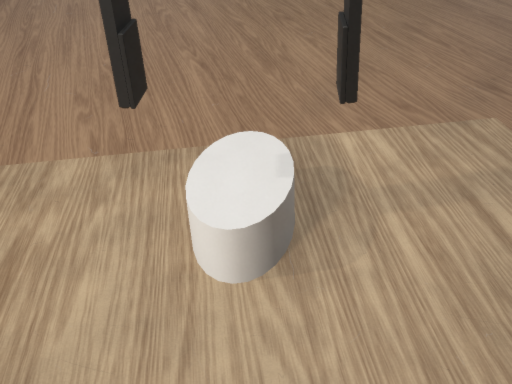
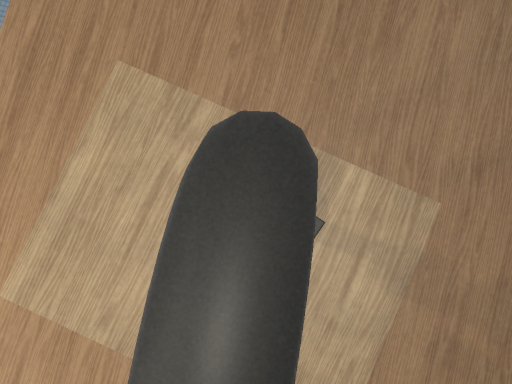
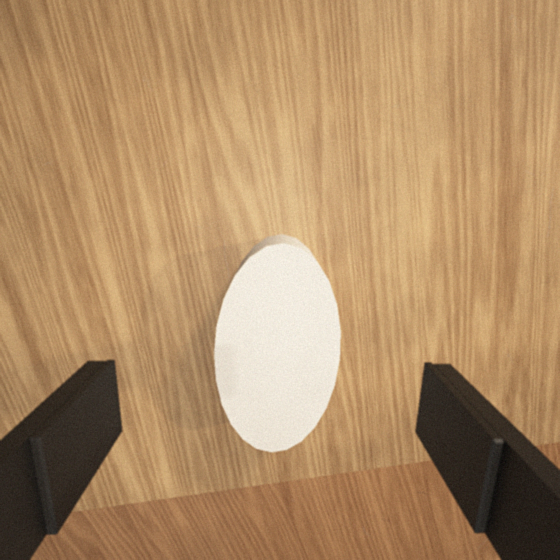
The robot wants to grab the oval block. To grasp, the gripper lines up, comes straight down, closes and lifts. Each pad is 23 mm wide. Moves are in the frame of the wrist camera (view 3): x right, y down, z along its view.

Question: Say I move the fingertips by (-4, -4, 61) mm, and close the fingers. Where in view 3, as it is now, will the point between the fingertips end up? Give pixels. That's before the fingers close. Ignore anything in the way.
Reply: (266, 344)

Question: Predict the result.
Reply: It's held firmly, and lifts cleanly.

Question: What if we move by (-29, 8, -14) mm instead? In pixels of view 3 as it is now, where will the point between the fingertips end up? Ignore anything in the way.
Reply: (151, 450)

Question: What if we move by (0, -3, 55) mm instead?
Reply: (273, 347)

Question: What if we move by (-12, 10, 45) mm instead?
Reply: (245, 385)

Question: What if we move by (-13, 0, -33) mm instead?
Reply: (198, 454)
